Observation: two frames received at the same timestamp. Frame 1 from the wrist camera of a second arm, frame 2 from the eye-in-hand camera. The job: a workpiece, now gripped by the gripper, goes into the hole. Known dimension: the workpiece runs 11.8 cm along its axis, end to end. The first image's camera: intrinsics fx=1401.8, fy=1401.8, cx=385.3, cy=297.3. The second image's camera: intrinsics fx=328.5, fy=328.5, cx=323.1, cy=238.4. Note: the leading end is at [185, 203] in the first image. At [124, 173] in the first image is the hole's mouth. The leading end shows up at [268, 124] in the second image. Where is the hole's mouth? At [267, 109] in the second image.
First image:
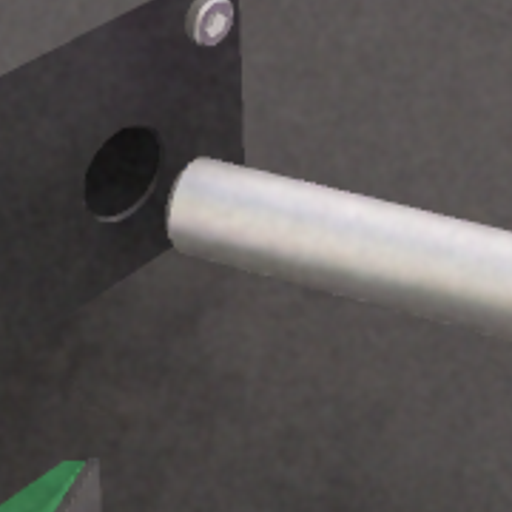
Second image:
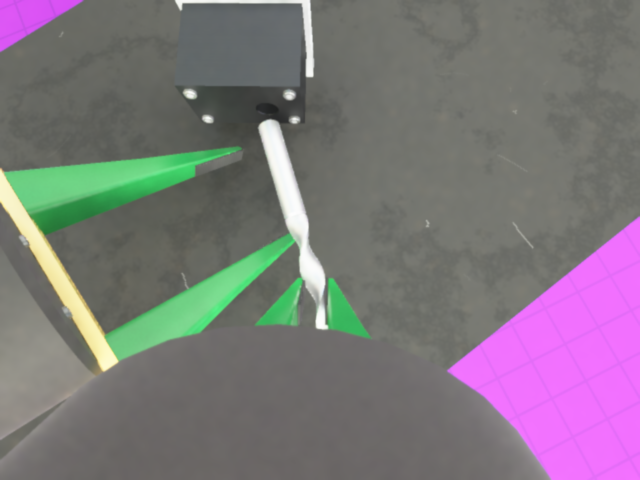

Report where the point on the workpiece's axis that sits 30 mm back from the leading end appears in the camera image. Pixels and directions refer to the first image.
[437, 267]

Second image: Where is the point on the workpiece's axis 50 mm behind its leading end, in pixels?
[294, 211]

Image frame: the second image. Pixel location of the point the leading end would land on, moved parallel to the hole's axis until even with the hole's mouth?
[269, 109]

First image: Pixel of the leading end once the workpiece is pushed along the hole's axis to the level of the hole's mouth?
[130, 168]

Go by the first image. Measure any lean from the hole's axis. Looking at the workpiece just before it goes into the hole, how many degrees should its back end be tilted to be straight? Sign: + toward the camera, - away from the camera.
+8.7°

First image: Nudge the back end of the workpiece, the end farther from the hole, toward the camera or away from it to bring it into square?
Toward the camera

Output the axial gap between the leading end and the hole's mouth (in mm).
9.0 mm

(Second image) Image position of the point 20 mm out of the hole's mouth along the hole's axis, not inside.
[265, 144]

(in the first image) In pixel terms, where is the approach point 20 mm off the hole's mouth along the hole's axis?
[250, 253]

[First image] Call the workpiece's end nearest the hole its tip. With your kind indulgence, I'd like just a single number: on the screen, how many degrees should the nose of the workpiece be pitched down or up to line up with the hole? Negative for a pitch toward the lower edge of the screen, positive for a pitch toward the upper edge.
+16.2°

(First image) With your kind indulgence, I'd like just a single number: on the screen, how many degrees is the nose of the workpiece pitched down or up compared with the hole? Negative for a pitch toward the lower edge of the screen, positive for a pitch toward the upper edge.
-16.2°

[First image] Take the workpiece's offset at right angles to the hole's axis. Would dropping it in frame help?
Yes
